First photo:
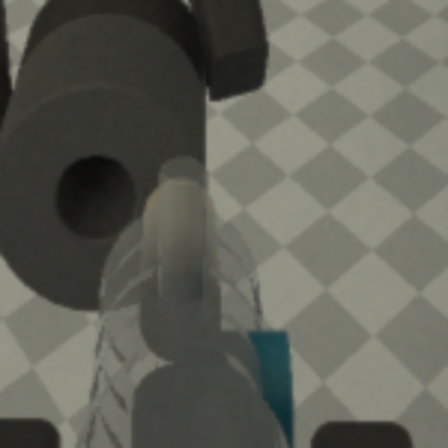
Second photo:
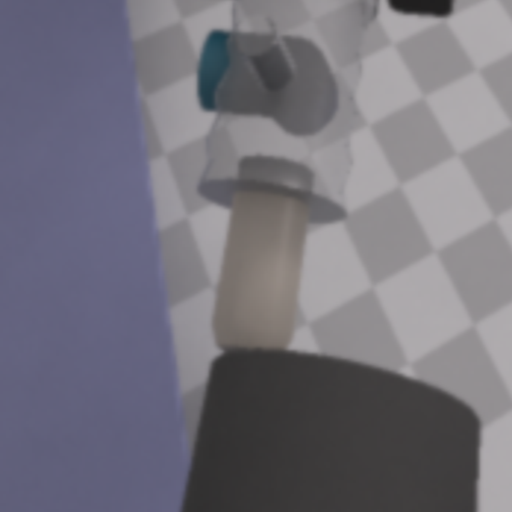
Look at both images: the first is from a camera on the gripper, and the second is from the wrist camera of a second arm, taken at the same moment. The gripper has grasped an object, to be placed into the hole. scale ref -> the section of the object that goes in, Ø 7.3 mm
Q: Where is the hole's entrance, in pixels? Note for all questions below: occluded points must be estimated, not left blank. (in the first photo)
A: (96, 199)
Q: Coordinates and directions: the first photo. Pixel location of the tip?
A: (180, 208)
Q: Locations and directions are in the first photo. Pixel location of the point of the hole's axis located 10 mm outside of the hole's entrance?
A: (85, 278)
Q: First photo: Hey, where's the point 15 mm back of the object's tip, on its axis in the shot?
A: (180, 320)
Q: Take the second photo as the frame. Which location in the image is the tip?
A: (248, 352)
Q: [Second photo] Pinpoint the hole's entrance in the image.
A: (344, 390)
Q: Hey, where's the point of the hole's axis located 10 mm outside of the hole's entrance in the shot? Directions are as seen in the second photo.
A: (361, 255)
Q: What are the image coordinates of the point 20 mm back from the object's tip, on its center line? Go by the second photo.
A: (285, 107)
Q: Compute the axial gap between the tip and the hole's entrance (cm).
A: 0.14
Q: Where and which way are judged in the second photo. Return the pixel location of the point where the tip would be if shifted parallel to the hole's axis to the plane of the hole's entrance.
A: (245, 371)
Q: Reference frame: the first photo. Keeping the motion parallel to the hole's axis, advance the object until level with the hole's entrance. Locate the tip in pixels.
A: (180, 198)
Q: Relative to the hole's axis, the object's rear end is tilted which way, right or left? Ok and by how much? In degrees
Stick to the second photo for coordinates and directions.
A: 2° left
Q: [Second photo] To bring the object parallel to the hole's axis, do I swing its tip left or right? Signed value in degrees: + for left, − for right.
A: 2
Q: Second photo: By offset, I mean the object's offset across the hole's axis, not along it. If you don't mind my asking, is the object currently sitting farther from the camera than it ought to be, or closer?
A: farther
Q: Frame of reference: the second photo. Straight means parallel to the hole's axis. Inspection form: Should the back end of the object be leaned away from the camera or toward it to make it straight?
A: The back end should be leaned 5° away from the camera.
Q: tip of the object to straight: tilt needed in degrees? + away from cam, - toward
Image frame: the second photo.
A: -5°
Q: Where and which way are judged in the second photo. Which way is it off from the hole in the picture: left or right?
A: Left
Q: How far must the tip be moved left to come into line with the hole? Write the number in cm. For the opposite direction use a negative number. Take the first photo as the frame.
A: 0.86
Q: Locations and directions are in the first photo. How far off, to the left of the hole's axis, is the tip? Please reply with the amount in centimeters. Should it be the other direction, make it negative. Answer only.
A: -0.86
